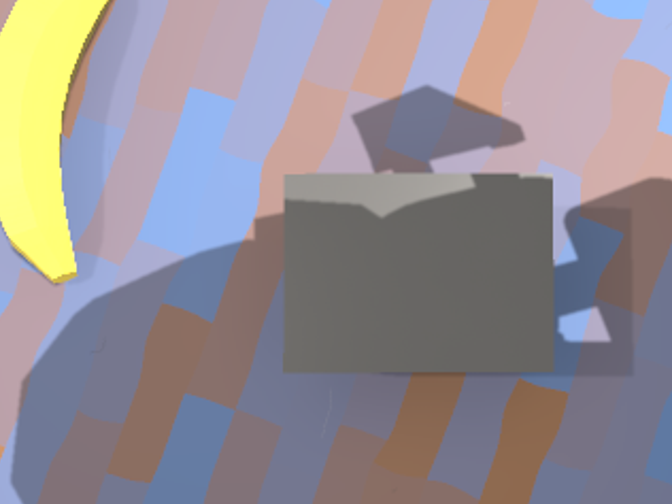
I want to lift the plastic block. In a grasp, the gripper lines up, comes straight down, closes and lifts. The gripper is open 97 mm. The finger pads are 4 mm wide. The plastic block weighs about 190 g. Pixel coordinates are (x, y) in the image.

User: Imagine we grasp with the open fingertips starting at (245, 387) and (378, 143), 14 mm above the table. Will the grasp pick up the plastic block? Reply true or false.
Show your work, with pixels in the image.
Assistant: Way in: clear.
The fingers overlap it by 29 mm from their tips.
They meet a corner or a slope.
That's too steep for friction to hold.
Answer: false
